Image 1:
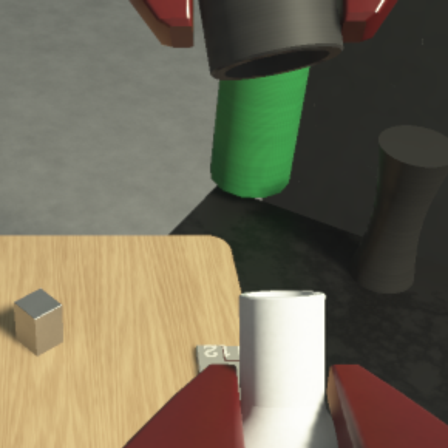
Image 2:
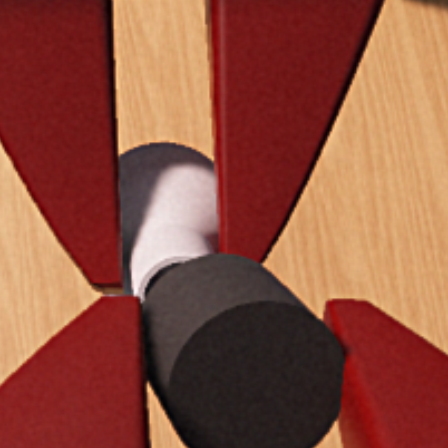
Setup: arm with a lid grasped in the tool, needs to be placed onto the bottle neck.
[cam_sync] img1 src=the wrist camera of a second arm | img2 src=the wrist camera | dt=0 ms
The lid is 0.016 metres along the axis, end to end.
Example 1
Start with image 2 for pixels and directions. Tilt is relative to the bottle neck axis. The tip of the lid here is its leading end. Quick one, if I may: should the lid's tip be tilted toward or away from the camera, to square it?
Away
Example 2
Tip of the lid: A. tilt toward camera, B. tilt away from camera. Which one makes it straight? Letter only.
B
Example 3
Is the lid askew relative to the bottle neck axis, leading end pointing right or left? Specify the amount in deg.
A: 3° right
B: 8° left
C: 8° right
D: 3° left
B
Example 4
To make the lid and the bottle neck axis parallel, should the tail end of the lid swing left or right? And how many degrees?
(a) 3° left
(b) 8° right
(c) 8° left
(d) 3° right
c
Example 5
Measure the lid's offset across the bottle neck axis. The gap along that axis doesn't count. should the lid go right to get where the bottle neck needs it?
no
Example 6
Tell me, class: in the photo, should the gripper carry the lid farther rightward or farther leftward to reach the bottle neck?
It should carry it farther leftward.
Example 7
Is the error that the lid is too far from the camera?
No
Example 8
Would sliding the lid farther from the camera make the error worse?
No
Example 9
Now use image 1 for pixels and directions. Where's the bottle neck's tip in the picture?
(281, 293)
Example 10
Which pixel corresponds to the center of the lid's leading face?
(276, 64)
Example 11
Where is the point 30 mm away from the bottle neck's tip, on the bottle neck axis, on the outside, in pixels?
(280, 66)
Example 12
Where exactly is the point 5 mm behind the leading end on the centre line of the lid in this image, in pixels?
(270, 23)
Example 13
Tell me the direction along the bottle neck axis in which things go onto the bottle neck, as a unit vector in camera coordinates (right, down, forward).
[0.02, 0.99, 0.16]
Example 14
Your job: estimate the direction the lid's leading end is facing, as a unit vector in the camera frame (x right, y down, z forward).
[0.17, 0.97, 0.15]
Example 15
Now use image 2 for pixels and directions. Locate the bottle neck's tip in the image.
(181, 298)
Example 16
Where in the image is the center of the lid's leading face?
(214, 331)
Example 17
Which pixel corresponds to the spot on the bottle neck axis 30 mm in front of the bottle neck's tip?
(203, 388)
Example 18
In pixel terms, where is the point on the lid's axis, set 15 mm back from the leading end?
(255, 386)
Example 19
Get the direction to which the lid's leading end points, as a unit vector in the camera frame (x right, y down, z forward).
[-0.17, -0.29, 0.94]
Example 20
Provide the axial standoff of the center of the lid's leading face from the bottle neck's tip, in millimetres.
29 mm
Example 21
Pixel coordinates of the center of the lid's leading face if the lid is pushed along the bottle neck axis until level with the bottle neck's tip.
(190, 253)
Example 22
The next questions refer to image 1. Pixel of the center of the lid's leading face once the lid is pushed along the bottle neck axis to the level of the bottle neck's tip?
(277, 297)
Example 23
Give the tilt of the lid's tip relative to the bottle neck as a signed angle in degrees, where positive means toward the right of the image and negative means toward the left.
+9°
